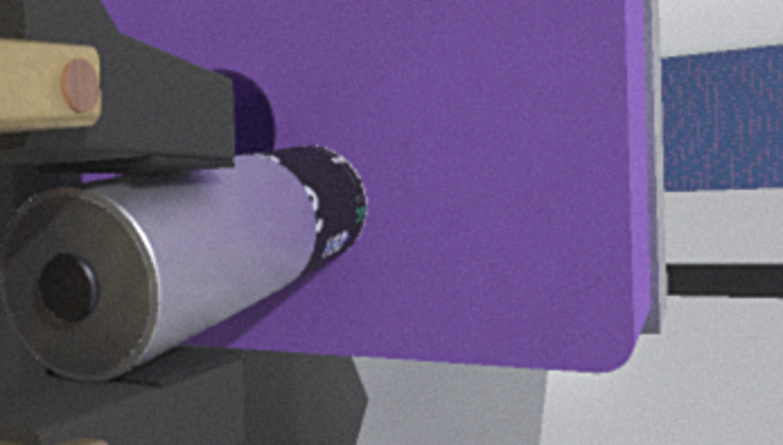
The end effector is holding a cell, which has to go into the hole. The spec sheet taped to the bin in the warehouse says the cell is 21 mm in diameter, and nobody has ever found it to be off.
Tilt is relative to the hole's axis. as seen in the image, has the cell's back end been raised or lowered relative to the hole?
it's been lowered.
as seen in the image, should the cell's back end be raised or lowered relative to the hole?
it should be raised.
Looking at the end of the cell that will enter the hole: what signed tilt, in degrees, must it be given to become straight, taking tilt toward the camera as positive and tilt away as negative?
3°
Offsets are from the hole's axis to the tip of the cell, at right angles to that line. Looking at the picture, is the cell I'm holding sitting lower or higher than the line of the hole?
lower
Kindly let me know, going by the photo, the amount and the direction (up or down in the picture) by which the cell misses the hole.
Down, 11.7 mm
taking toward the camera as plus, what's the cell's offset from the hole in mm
+20.0 mm
